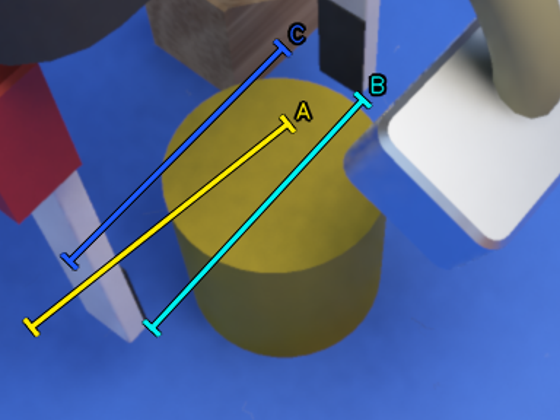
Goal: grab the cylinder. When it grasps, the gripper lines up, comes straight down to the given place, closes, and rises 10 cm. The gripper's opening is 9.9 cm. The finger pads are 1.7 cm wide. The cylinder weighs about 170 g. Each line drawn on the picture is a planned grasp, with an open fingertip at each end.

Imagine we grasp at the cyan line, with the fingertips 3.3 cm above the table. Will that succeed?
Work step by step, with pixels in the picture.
Open fingertips: (151, 328) and (362, 99)
Way in: clear.
The fingers overlap it by 2.8 cm from their tips.
Width at the pads: 6.1 cm
Once gripped, the pads press on it head-on.
Weight: about 170 g
Center of mass: (281, 224), 0.7 cm horizontally from the middle of where it's gripped
The pads can hold that.
Answer: Yes
